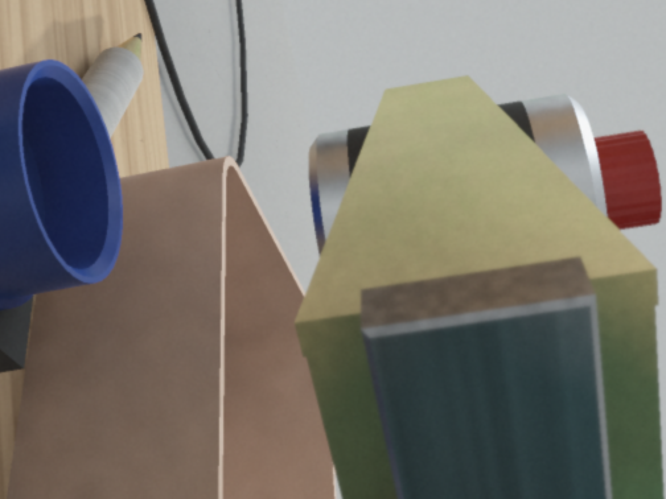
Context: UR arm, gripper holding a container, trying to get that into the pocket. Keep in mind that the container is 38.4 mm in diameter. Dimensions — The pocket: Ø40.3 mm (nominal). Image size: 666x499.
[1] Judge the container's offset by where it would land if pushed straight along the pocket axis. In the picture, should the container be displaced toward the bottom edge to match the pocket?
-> No
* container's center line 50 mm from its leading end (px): (568, 189)
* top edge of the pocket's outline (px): (57, 75)
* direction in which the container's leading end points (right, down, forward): [-0.98, 0.16, 0.08]
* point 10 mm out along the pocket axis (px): (121, 161)
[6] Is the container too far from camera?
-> Yes
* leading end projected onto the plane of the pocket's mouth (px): (107, 268)
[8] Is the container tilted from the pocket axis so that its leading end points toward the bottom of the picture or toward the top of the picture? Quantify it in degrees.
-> up, 2 degrees
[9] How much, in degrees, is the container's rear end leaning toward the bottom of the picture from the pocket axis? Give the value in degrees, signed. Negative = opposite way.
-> 2
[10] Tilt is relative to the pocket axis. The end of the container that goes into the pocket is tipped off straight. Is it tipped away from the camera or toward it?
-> toward
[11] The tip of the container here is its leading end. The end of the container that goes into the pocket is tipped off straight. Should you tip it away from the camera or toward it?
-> away
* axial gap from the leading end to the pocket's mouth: 47.7 mm
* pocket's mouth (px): (76, 171)
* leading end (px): (325, 227)
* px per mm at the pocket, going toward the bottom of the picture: 4.9
